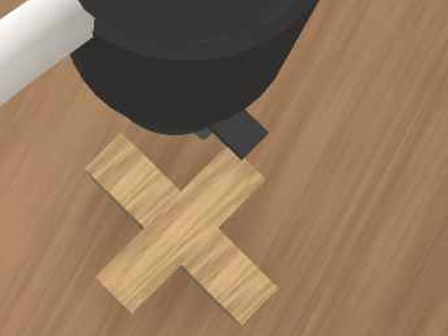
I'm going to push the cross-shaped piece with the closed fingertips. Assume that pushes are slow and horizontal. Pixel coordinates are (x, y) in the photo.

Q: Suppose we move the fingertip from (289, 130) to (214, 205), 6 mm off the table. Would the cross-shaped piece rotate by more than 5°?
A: No
